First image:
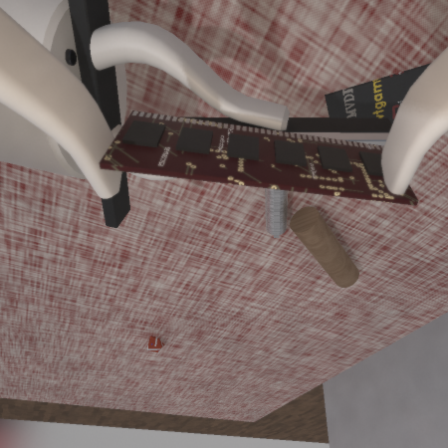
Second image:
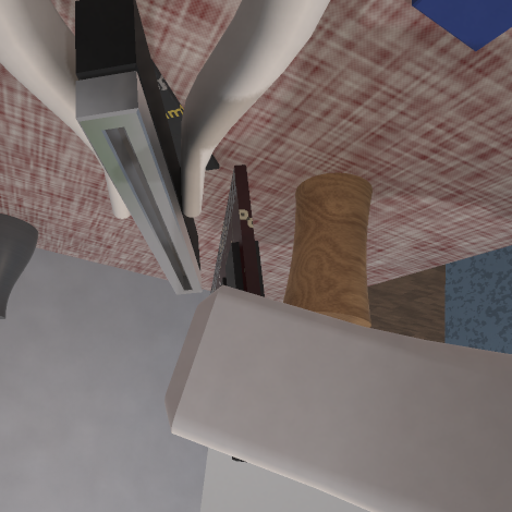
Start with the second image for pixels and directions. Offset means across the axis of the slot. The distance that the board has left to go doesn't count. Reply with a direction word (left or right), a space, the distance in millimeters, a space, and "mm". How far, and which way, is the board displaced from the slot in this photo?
right 12.0 mm
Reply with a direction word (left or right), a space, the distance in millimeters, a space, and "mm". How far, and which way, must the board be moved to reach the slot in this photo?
left 12.0 mm
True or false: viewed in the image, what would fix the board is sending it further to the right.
False
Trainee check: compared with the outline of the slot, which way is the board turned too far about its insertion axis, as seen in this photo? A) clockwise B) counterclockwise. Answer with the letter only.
A
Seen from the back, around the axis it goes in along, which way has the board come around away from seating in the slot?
Clockwise
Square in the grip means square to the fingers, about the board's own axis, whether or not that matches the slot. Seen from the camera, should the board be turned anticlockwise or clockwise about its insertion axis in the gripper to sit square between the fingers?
Anticlockwise
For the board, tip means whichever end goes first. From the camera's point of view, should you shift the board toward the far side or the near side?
The far side
